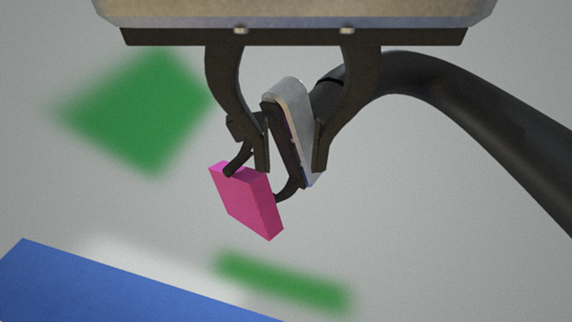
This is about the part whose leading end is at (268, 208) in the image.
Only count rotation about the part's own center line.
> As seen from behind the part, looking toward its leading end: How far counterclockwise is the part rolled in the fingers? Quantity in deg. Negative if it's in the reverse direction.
16
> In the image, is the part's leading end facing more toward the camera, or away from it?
Toward
